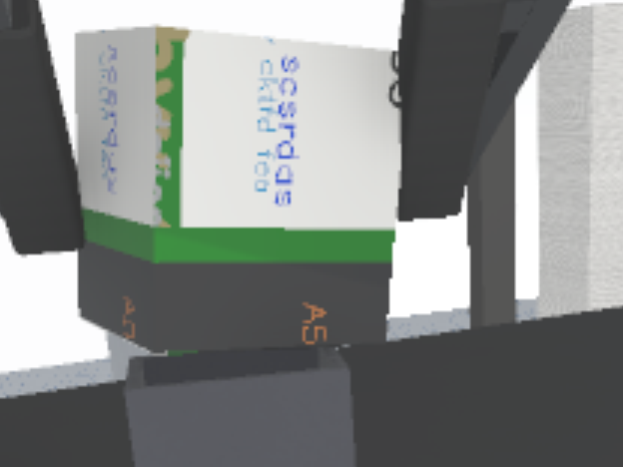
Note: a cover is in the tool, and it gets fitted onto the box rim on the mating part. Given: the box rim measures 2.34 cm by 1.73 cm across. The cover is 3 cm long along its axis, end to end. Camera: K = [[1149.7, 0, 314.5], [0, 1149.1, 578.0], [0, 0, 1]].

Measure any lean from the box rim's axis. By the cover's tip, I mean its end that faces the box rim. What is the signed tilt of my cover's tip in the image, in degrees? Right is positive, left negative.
-8°
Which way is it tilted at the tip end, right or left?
left
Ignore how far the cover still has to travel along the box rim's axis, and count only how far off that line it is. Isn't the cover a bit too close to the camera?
No
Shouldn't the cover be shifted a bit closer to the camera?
Yes
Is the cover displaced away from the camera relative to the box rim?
Yes
